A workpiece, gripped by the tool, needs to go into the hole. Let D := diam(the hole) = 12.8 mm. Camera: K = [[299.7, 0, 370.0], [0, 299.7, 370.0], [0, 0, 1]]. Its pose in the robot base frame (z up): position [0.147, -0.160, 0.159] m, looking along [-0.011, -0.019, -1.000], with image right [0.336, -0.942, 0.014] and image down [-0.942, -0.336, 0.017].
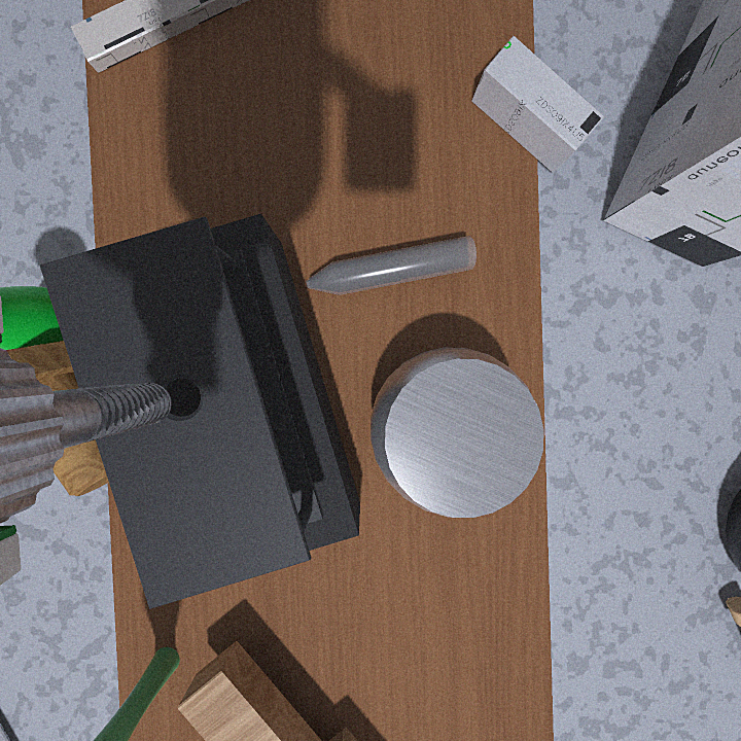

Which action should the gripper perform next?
It's lined up and straight, so guide it straight in.
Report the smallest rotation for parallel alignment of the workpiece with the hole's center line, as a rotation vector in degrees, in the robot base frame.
[0, 0, 0]
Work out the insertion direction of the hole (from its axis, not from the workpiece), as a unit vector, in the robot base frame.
[0.00, 0.00, -1.00]
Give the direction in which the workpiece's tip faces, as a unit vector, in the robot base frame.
[0.00, 0.00, -1.00]
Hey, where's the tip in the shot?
(151, 402)
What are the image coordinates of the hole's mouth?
(179, 397)
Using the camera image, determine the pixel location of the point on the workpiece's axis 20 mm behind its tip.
(86, 414)
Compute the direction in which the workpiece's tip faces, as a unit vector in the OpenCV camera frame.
[-0.01, -0.02, 1.00]
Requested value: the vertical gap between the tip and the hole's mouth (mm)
12.7
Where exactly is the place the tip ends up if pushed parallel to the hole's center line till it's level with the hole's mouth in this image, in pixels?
(179, 398)
